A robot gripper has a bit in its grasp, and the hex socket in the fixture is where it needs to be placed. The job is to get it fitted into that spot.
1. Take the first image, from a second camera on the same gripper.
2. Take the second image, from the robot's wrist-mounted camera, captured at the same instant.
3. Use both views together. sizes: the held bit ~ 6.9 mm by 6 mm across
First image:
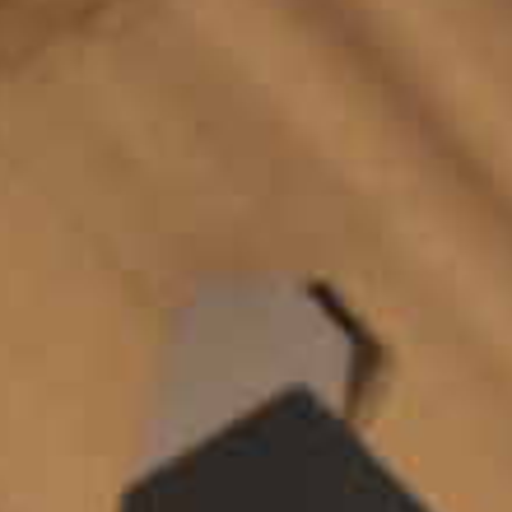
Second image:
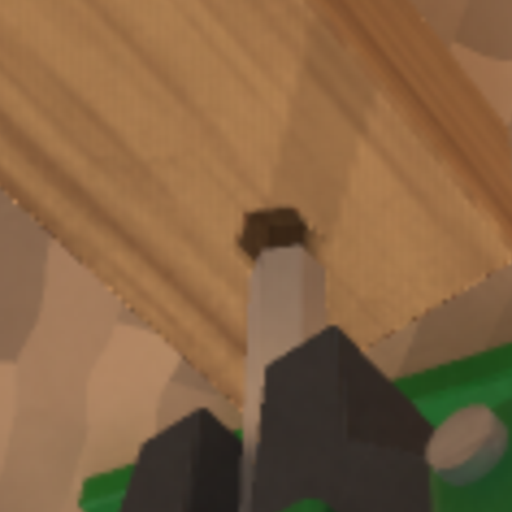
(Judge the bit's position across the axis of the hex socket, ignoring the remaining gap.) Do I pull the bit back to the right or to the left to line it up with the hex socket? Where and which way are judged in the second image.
left

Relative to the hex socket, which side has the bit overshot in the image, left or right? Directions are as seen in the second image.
Right

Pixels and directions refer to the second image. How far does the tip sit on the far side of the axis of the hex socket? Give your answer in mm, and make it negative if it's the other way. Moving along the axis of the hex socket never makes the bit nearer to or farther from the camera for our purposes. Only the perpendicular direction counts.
1.8

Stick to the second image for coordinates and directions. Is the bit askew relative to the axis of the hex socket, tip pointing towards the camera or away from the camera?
towards

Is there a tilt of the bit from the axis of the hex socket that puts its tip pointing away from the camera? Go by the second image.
no
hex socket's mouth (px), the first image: (285, 369)
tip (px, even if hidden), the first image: (255, 346)
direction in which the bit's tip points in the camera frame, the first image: [0.04, -0.61, 0.79]
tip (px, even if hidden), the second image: (287, 271)
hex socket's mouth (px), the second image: (276, 243)
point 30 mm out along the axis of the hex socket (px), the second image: (248, 467)
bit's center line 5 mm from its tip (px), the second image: (287, 307)
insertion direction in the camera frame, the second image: [-0.01, -0.68, 0.74]
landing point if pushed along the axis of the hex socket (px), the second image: (288, 262)
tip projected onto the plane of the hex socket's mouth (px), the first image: (257, 323)
